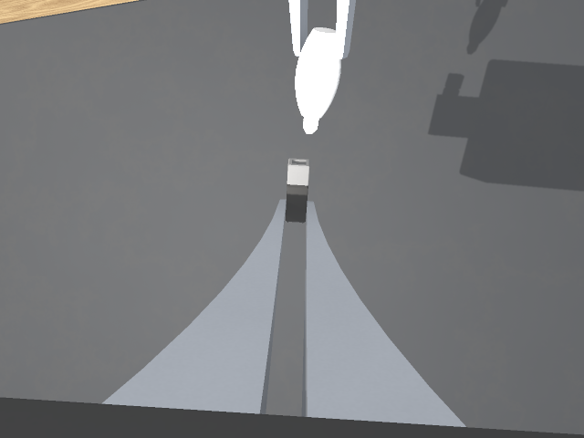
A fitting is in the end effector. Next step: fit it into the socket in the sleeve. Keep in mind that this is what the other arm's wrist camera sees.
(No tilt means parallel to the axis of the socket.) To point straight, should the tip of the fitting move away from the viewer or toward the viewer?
toward
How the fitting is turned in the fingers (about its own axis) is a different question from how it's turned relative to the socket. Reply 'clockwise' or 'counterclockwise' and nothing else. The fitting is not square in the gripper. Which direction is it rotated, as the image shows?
counterclockwise
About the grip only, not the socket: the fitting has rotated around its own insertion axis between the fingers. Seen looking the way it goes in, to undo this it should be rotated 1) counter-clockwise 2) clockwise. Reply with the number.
2
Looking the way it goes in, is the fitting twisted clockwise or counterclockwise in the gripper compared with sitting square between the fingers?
It's twisted counterclockwise in the gripper.
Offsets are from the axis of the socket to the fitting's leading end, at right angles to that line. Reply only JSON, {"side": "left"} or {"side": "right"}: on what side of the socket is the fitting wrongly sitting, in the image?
{"side": "right"}
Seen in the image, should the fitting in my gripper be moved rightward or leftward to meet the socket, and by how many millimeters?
Leftward, 2.7 mm
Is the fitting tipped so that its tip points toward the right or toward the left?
Its tip points toward the left.
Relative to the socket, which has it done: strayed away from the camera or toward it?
toward
